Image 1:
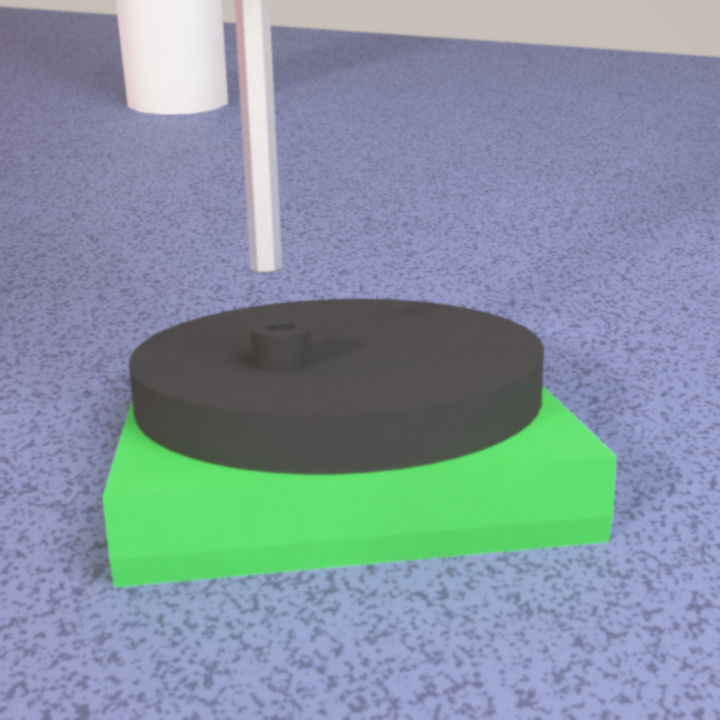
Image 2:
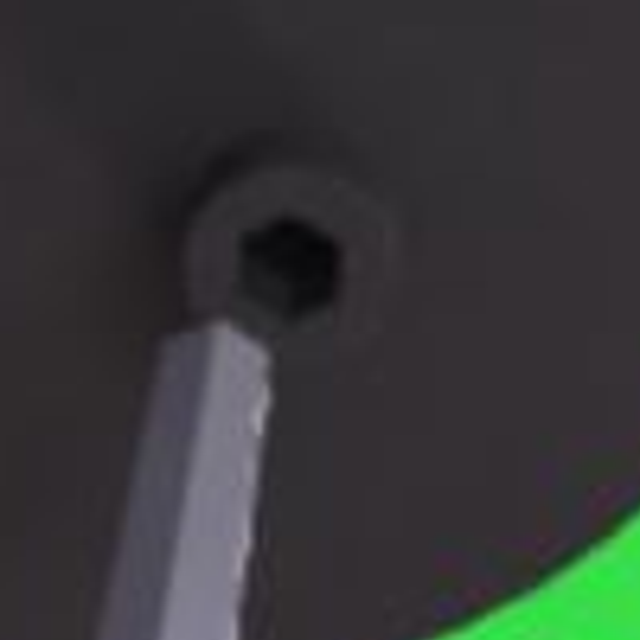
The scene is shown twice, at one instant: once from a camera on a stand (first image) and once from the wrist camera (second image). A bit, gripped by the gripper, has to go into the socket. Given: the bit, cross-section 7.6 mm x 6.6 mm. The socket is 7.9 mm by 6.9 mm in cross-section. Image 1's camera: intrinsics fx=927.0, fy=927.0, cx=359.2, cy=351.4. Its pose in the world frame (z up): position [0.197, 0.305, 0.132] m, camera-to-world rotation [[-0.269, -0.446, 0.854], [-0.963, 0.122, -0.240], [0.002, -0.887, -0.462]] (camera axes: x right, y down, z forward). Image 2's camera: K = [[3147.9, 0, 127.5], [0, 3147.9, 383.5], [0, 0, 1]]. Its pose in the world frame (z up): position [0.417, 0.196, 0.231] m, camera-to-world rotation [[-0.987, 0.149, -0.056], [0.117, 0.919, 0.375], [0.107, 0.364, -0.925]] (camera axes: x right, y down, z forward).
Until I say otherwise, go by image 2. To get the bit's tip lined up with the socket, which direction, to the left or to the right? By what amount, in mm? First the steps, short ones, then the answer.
Leading end at (215, 373), socket at (286, 270)
Gap along the axis ≈ 12.9 mm
Pushed straight in, it lands at (227, 304)
Its miss has a component of 53.5 px to the left
Scale that way ≈ 14.9 px/mm
Offset = 53.5 / 14.9 = 3.6 mm
So: right, 3.6 mm
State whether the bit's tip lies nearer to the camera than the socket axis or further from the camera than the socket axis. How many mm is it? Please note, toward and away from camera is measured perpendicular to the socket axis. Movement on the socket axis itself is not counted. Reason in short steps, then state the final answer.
Image 2: leading end at (215, 373), socket at (286, 270)
Image 1: leading end at (266, 270), socket at (281, 326)
Let g be the gap along the axis, d the offset away from image 2's camera, and s the offset to the right in image 2
s ≈ -3.6 mm
In image 2 it looks 7.1 mm out along the axis: 0.33 g + 0.94 d + 0.02 s = 7.1
In image 1 it looks 13.4 mm out along the axis: 0.97 g + 0.02 d - 0.25 s = 13.4
Solving: g = 12.8 mm, d = 3.1 mm
So: further, 3.1 mm
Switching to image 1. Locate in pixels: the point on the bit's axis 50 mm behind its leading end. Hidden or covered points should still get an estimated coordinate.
(254, 50)
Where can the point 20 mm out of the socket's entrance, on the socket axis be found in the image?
(276, 243)
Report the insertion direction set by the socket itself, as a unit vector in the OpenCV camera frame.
[0.02, 0.96, 0.28]
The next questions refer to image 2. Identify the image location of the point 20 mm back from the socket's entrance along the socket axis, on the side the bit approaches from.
(272, 377)
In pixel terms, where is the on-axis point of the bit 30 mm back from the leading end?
(180, 569)
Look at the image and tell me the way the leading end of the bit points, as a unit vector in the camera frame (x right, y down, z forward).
[0.09, -0.36, 0.93]
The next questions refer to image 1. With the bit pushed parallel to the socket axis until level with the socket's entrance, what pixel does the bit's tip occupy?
(269, 322)
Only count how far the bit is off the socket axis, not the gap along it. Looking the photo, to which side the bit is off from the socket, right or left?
Left
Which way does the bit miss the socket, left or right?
left
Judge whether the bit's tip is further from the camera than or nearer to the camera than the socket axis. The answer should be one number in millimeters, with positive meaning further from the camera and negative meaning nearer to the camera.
3.8
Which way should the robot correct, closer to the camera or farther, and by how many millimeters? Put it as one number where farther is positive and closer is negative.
-3.8 mm
